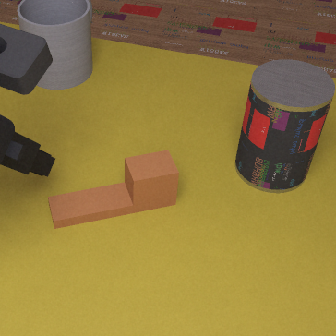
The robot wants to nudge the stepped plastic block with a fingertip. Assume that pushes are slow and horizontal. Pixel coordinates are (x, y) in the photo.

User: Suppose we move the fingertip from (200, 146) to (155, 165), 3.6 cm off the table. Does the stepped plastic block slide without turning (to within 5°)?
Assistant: Yes

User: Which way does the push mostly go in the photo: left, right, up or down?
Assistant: left
